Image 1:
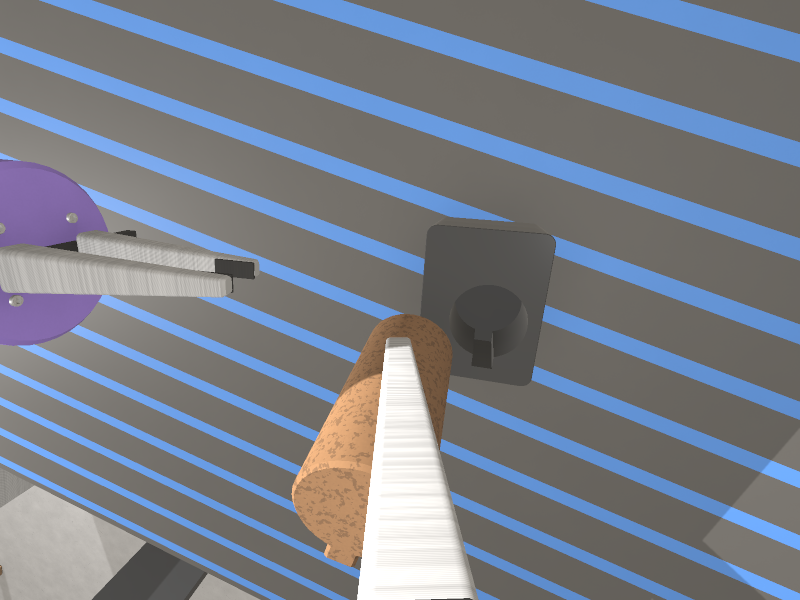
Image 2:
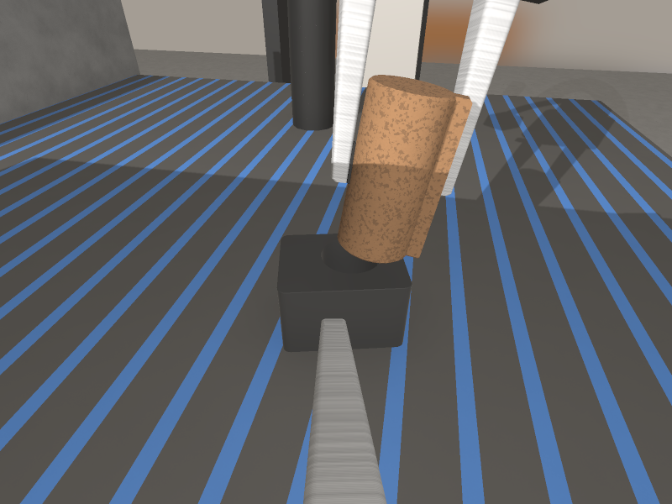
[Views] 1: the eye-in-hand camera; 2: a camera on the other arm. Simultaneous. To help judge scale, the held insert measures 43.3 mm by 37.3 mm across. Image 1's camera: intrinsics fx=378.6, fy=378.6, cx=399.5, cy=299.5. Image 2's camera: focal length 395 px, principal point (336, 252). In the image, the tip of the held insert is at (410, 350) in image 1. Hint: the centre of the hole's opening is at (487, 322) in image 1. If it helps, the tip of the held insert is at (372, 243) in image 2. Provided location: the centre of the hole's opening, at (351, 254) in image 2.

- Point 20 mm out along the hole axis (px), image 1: (487, 337)
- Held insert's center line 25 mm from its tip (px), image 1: (398, 386)
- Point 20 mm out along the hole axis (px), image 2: (352, 227)
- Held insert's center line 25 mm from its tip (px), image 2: (383, 200)
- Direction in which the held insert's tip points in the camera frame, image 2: [-0.17, 0.82, 0.55]
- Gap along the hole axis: 0.0309 m
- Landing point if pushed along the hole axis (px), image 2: (368, 288)
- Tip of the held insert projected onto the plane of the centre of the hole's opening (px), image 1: (421, 326)
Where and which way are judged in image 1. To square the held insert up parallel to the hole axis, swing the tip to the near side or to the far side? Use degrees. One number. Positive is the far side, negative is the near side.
9
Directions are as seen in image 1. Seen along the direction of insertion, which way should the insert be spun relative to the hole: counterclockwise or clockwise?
It should be spun counterclockwise.
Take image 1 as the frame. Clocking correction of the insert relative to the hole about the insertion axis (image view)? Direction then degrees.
CCW 15 deg
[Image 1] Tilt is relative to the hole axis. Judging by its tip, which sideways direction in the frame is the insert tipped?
Left
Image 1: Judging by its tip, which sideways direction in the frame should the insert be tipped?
Right
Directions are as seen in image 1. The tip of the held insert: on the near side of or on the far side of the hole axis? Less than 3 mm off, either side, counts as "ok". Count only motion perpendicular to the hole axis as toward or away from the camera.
Far side
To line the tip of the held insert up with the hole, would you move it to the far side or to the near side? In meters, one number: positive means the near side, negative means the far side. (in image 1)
0.0108
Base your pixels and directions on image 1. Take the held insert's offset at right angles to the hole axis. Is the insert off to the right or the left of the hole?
It's off to the left.
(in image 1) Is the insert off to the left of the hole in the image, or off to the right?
It's off to the left.
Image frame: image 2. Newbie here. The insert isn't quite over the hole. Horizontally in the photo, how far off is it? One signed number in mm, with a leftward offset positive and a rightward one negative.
-11.6 mm
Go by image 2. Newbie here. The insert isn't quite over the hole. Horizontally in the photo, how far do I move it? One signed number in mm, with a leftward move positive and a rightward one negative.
+11.6 mm
